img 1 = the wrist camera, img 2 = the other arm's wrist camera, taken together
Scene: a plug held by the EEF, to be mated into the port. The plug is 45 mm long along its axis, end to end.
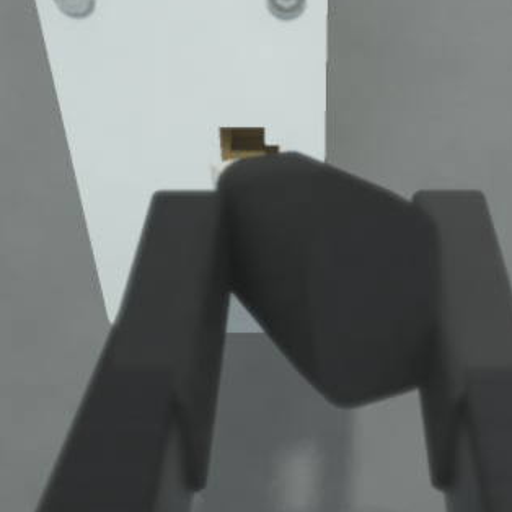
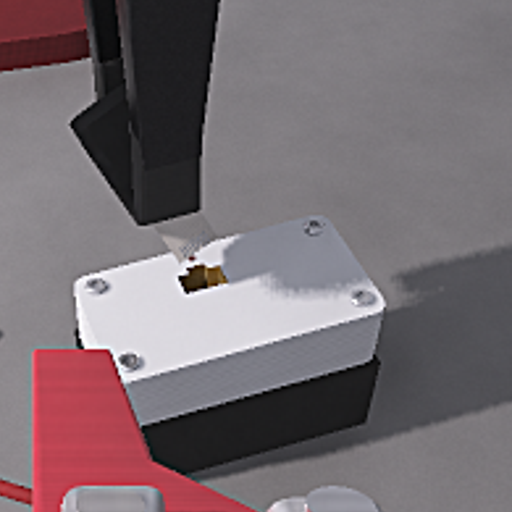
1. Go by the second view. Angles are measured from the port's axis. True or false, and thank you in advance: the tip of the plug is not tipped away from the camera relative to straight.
True
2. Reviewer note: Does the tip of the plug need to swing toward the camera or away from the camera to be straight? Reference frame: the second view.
The tip needs to swing 14° away from the camera.
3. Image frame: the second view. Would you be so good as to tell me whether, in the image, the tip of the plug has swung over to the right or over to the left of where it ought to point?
It has swung 31° over to the right.
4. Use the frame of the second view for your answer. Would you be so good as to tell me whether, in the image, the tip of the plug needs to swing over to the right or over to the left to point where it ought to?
It needs to swing 31° over to the left.
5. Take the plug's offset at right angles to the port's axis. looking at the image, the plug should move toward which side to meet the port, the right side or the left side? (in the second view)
the right side
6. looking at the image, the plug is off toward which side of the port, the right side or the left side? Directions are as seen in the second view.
the left side
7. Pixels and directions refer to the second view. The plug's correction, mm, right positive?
1.9 mm
